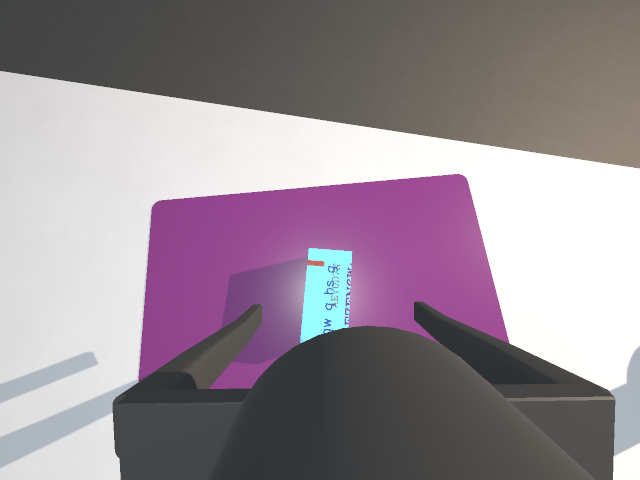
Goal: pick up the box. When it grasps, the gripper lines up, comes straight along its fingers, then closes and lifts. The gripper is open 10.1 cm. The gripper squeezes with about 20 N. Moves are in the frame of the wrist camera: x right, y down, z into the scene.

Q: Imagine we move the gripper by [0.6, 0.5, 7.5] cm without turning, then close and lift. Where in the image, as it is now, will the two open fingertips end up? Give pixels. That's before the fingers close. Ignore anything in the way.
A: [286, 294] and [388, 292]

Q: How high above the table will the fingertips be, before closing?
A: 0.8 cm

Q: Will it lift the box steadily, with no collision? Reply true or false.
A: true

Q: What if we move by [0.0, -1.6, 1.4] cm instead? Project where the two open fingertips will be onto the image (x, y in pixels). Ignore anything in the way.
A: [267, 286] and [405, 283]

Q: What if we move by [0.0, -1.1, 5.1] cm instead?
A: [276, 283] and [390, 281]
